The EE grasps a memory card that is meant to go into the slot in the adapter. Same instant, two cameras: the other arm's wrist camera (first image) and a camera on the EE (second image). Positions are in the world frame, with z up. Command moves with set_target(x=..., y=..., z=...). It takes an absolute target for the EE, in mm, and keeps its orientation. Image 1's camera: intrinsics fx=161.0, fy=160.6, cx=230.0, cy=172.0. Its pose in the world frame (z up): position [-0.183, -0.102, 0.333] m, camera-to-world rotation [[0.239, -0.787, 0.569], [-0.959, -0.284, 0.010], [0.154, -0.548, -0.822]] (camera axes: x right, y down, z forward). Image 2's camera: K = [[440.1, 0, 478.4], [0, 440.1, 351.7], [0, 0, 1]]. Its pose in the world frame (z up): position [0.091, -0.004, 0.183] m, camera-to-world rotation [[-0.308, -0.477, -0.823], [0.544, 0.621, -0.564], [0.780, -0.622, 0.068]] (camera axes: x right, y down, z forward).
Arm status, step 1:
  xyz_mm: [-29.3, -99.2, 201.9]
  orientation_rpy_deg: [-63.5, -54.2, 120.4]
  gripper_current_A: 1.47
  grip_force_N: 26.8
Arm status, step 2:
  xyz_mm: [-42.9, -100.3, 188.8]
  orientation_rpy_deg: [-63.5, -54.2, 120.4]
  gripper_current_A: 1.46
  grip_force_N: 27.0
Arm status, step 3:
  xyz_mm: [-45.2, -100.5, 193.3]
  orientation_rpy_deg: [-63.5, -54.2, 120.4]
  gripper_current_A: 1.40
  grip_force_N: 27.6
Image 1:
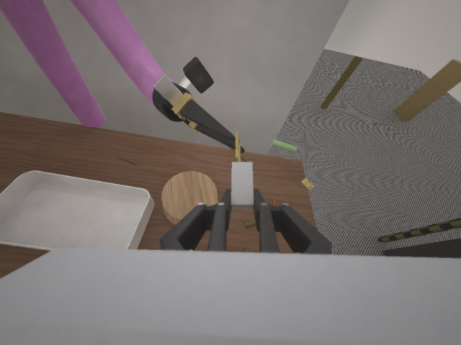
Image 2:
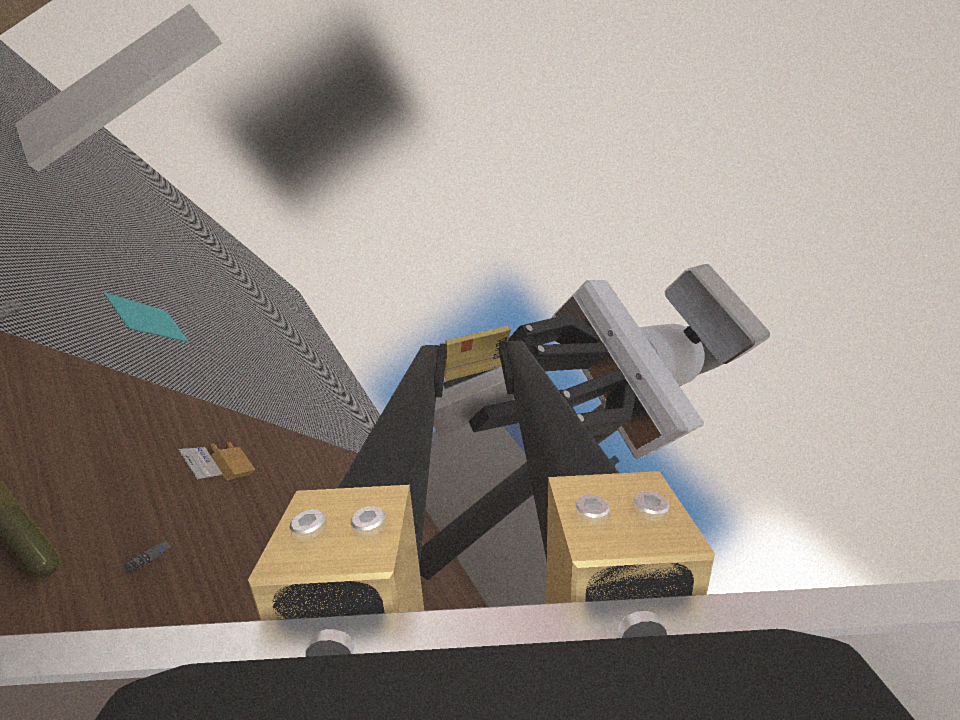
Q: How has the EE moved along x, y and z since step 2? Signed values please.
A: [-2.3, -0.2, 4.5]
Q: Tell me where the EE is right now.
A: [-45.2, -100.5, 193.3]
